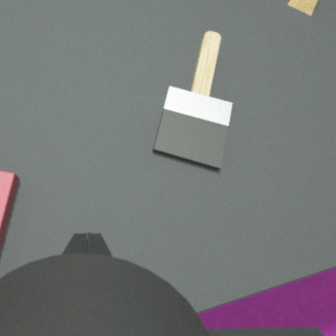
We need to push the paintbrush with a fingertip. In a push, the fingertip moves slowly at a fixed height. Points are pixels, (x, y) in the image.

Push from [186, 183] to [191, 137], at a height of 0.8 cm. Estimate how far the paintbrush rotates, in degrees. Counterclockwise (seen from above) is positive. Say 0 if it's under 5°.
0
